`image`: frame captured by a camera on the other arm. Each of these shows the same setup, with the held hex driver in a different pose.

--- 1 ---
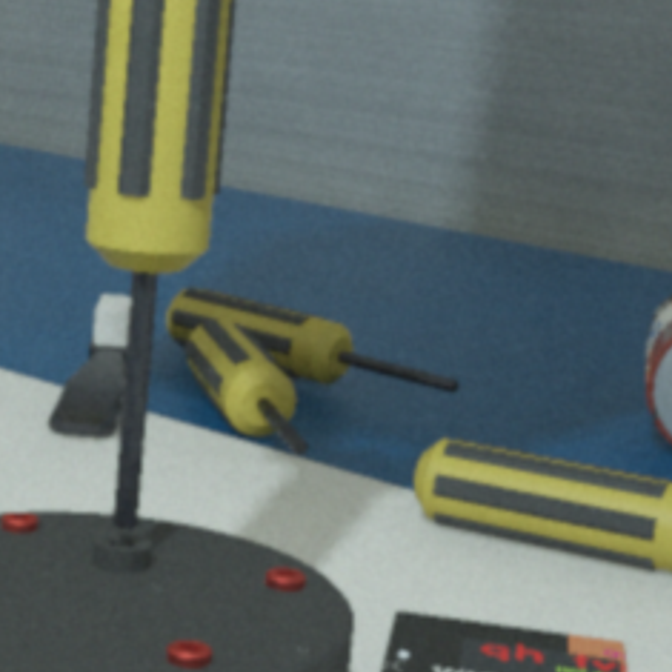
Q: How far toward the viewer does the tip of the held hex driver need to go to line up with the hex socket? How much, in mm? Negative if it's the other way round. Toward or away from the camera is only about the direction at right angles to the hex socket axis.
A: -1.1

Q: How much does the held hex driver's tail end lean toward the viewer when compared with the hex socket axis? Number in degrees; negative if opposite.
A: 0

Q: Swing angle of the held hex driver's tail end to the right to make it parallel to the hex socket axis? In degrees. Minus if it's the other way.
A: 0
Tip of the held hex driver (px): (125, 526)
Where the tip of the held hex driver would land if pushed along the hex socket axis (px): (123, 544)

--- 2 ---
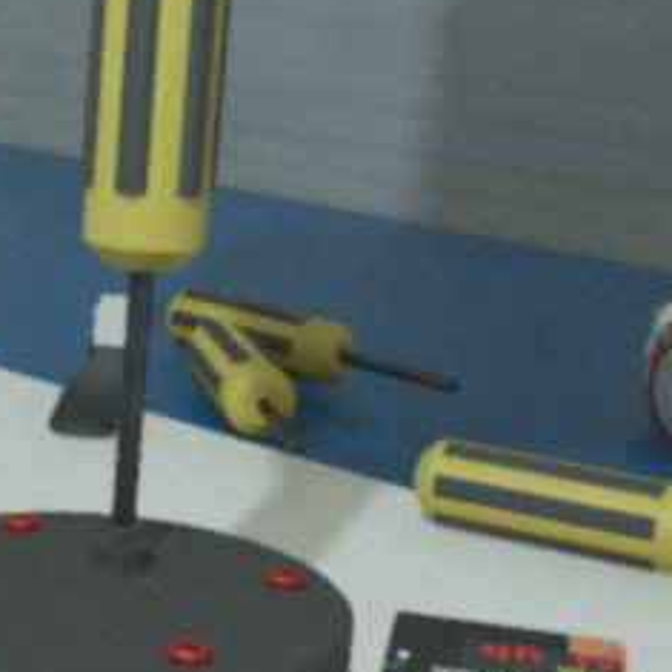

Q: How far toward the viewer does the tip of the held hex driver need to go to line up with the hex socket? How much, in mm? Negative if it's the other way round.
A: 0.0

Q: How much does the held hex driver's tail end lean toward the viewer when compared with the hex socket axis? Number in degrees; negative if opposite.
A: 0

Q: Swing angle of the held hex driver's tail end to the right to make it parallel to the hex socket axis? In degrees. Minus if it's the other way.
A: 0
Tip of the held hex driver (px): (123, 523)
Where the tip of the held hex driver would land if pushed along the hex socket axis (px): (121, 542)

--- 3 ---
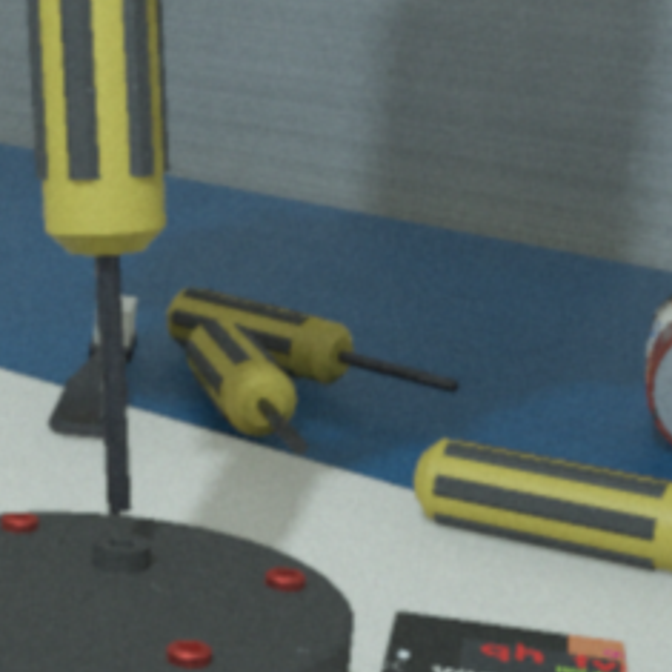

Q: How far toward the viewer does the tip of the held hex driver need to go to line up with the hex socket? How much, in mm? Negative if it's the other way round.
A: +1.5

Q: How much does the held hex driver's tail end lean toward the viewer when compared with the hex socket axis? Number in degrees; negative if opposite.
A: -3

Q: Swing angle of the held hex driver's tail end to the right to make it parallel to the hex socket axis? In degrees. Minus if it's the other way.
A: +7
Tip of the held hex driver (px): (119, 511)
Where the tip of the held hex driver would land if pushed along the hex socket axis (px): (117, 538)

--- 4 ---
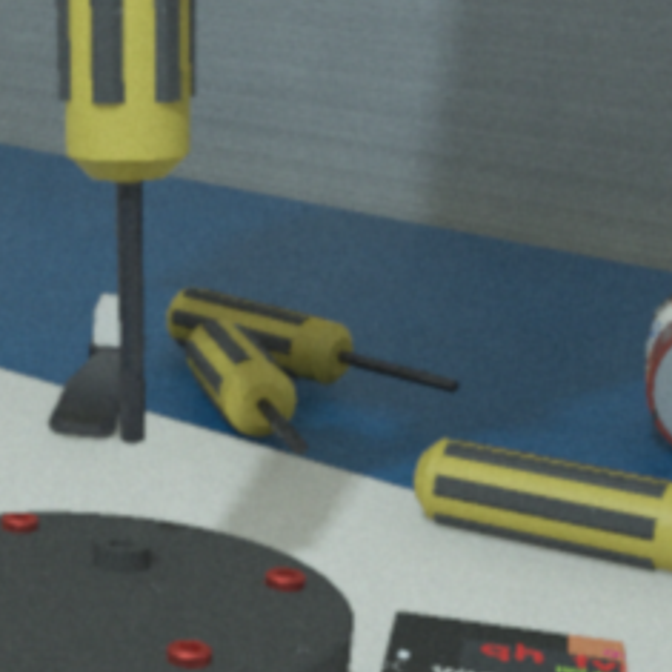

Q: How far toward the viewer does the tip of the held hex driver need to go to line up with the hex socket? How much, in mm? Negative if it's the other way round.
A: -1.1

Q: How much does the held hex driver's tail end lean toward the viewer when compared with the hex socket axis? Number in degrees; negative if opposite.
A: +1

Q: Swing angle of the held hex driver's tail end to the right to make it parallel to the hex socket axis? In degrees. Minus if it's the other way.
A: +5
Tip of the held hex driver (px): (132, 441)
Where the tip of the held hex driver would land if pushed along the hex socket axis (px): (125, 544)

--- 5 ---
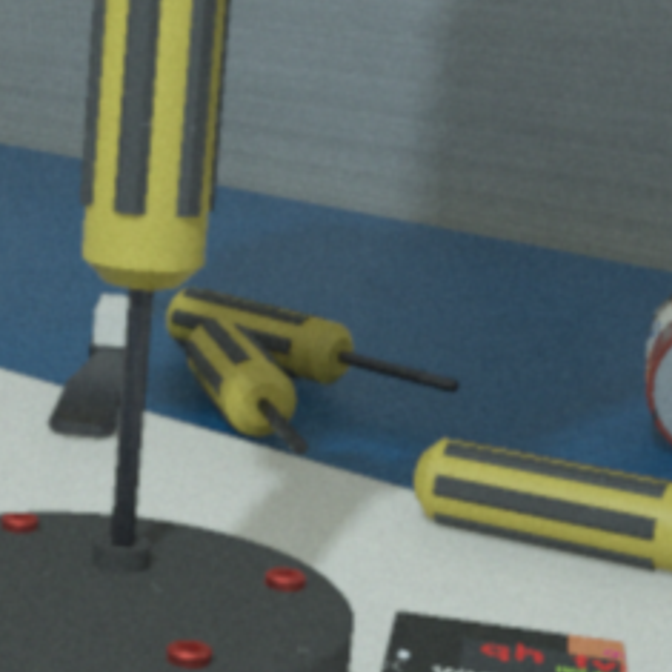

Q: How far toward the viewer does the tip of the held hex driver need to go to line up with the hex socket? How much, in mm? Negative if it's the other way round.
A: 0.0

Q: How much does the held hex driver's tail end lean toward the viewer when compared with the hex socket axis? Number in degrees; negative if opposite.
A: 0

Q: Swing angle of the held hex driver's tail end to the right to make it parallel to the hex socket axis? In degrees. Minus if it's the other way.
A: 0
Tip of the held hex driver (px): (122, 541)
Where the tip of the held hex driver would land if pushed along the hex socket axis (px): (122, 542)

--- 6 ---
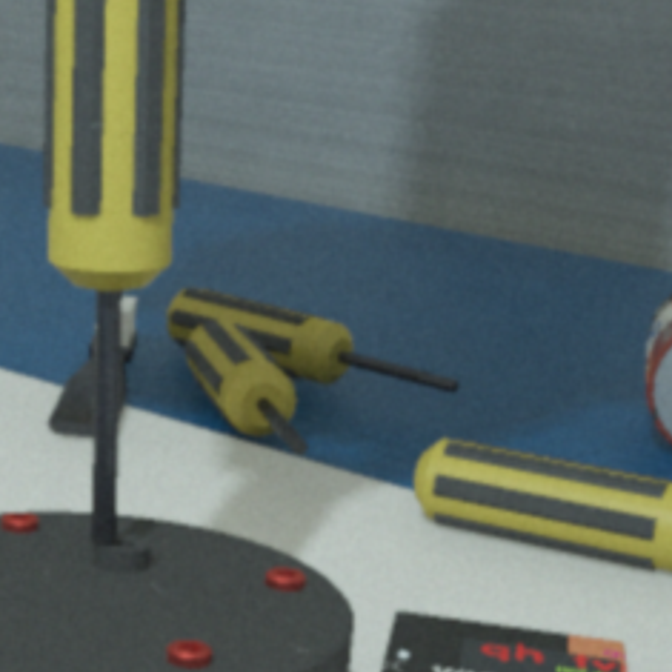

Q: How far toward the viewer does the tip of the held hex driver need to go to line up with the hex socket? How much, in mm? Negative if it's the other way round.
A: -1.3

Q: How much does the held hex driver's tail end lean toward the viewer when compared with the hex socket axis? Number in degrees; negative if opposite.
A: +1

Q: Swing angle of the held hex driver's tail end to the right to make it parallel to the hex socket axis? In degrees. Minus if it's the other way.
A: +3
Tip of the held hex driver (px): (103, 542)
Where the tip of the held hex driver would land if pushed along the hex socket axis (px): (103, 543)

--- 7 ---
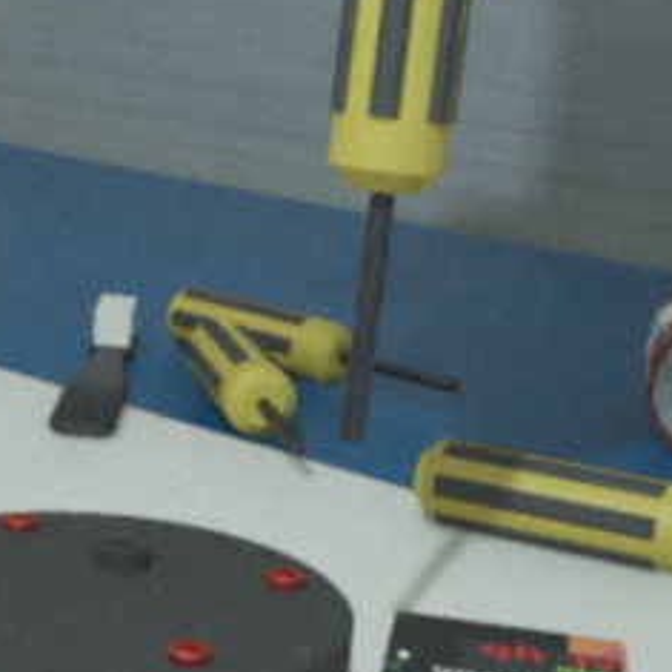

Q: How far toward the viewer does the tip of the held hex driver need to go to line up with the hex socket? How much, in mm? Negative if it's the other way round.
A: +15.4

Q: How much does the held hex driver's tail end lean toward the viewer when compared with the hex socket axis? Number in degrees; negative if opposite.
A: -3

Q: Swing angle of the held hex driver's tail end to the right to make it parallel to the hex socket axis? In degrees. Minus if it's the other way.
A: -2
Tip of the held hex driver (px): (351, 441)
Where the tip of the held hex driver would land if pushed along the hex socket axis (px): (342, 528)

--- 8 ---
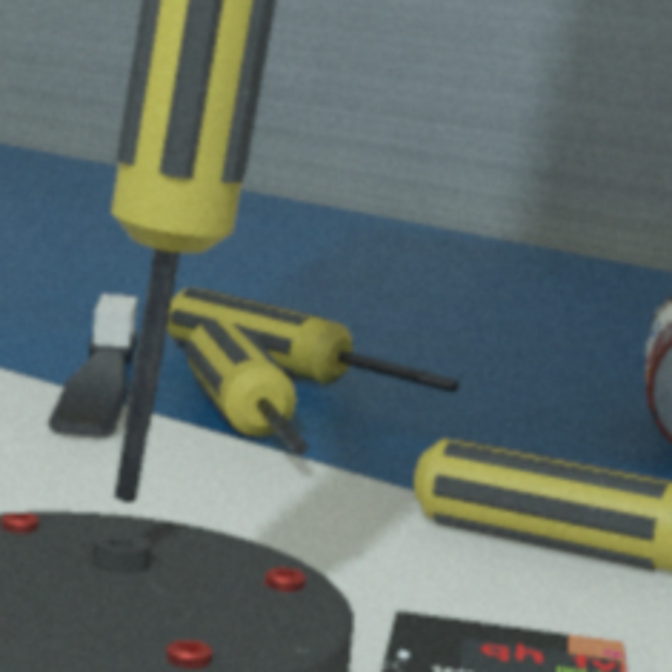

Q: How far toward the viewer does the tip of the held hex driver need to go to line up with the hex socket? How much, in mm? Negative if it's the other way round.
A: 0.0

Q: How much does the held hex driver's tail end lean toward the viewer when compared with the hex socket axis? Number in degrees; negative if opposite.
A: +2

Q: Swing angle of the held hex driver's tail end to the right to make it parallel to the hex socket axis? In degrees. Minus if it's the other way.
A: -5
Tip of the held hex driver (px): (125, 499)
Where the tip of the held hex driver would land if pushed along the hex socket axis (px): (121, 542)
